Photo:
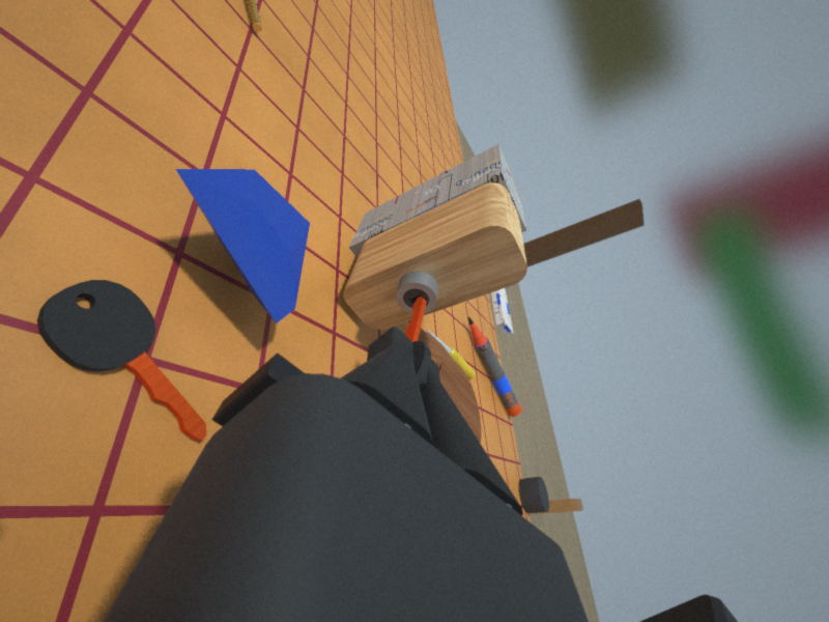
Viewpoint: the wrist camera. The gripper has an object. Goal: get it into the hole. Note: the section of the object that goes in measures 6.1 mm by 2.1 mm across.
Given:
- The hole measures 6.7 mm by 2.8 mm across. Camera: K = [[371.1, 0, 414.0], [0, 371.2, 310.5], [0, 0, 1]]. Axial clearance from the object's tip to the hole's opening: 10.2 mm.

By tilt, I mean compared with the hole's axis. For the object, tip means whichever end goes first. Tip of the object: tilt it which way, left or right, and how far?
3° to the left
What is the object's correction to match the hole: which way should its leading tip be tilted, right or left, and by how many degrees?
Left, 3 degrees
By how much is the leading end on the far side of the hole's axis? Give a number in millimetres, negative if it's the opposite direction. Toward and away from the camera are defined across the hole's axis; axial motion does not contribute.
-9.4
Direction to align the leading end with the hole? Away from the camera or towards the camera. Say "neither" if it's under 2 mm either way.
Away
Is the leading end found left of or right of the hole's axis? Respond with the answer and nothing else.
Right
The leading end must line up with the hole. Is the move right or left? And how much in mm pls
Left, 1.9 mm
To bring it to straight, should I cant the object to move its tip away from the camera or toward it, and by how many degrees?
Tip toward the camera, 3°
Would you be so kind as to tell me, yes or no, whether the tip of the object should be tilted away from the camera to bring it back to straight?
No
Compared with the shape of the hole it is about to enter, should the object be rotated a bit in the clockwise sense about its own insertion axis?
Yes
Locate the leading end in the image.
(420, 299)
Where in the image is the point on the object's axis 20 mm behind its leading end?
(412, 330)
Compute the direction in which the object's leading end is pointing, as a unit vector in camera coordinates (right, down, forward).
[0.17, -0.62, 0.77]
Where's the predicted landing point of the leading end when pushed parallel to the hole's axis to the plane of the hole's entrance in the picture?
(423, 284)
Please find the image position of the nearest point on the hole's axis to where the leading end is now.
(413, 314)
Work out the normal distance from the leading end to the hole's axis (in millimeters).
9.6 mm
